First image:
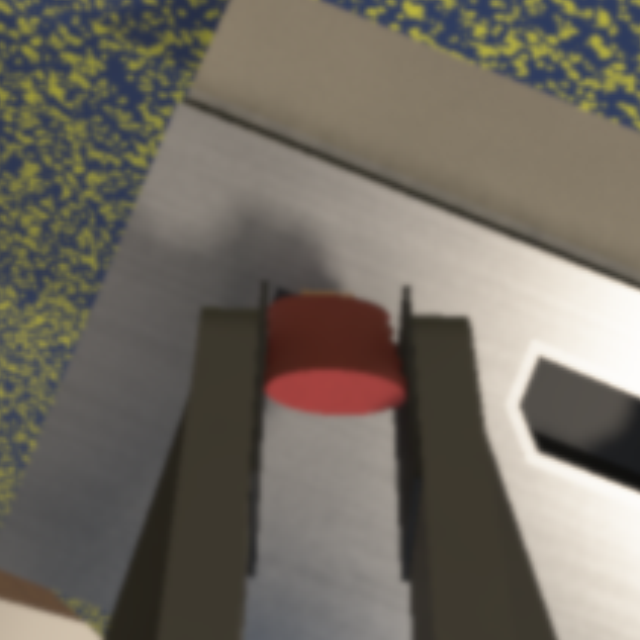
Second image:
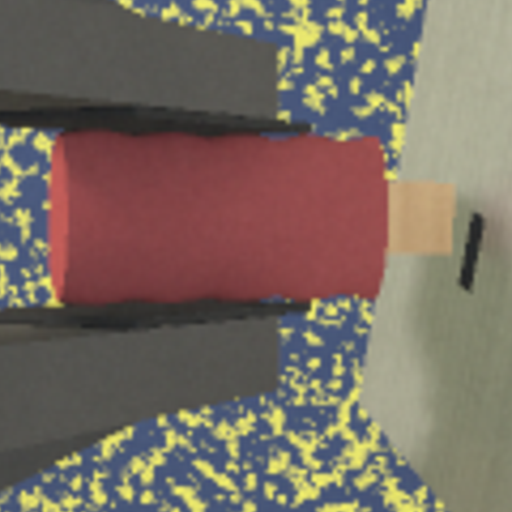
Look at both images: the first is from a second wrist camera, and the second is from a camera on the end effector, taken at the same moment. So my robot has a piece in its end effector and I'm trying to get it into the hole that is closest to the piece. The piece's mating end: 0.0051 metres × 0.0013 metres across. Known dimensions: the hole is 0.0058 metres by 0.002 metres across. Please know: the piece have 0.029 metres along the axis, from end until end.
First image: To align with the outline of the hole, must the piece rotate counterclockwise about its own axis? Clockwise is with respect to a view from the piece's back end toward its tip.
No

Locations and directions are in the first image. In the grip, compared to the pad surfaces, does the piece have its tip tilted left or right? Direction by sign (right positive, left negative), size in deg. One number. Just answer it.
0

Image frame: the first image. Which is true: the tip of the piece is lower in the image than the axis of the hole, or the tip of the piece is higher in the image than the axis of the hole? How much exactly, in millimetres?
Higher, 1.1 mm

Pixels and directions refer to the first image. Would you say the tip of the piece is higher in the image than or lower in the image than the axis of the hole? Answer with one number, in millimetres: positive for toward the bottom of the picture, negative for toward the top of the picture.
-1.1

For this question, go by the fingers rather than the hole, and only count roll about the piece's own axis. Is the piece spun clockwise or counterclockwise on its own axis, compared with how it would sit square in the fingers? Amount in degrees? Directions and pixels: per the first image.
Clockwise, 1 degree

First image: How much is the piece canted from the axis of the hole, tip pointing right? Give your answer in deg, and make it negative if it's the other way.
1

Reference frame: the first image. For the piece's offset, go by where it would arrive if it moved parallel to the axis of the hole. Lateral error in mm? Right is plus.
2.4 mm

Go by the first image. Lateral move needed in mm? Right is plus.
-2.4 mm

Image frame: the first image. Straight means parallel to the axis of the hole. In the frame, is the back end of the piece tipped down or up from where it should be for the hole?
down
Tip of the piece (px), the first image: [327, 297]
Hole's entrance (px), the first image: [301, 307]
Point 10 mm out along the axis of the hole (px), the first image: [304, 322]
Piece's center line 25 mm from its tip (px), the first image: [334, 375]
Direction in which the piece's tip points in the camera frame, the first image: [-0.02, -0.07, 1.00]
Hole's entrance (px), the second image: [471, 252]
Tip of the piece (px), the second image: [448, 217]
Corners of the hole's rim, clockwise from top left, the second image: [472, 209], [485, 218], [470, 294], [458, 284]
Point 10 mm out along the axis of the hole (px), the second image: [342, 250]
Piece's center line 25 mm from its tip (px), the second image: [123, 218]
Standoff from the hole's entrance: 1.3 mm
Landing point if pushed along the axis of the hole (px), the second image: [464, 218]
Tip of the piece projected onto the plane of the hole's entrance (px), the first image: [326, 296]

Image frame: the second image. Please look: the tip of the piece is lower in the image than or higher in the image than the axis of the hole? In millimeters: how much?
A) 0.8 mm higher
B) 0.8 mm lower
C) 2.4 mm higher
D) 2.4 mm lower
C

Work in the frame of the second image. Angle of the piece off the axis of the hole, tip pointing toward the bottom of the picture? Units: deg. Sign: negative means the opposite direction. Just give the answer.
-1
